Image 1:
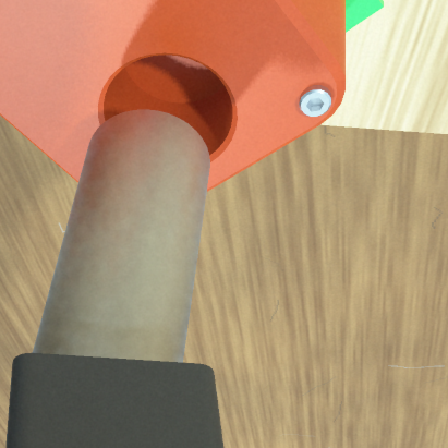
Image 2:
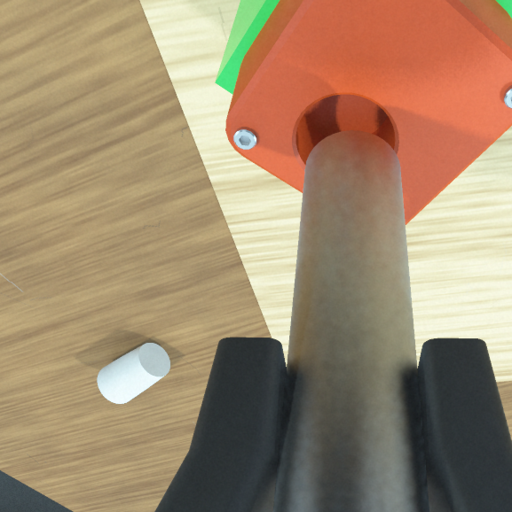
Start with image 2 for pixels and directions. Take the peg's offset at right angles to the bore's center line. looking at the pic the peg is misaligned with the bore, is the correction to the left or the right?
to the left
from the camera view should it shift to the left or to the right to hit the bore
to the left
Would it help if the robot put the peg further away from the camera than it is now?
Yes
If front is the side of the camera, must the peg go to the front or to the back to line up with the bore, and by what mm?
To the back, 1.6 mm.
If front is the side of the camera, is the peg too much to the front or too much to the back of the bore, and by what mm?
Too much to the front, 1.6 mm.
